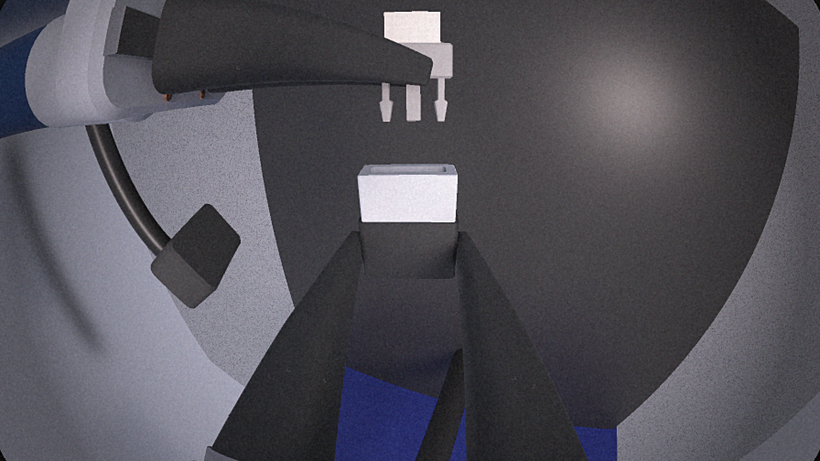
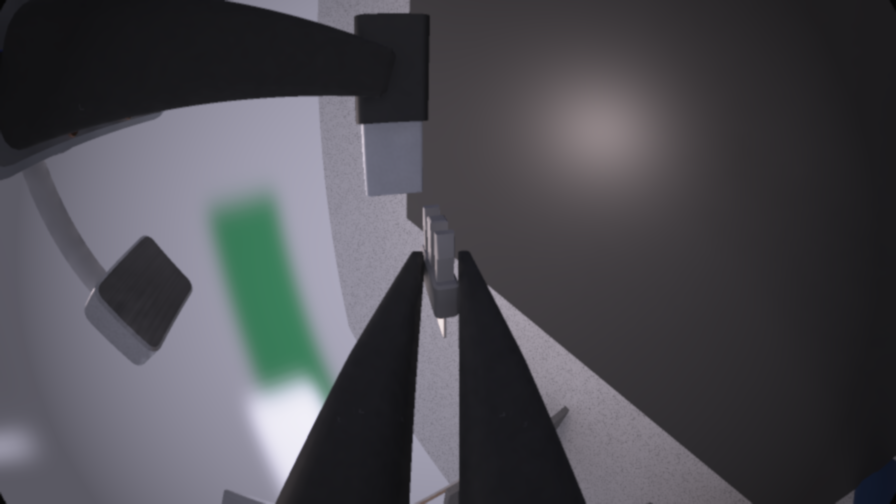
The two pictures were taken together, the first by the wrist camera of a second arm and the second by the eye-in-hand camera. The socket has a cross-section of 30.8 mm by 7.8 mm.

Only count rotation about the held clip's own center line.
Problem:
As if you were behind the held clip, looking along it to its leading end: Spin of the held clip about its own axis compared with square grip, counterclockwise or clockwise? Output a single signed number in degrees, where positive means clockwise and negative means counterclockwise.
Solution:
15

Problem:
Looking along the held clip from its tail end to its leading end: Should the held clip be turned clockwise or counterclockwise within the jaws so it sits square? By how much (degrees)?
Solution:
15 degrees counterclockwise

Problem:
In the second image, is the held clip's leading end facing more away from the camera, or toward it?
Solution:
toward
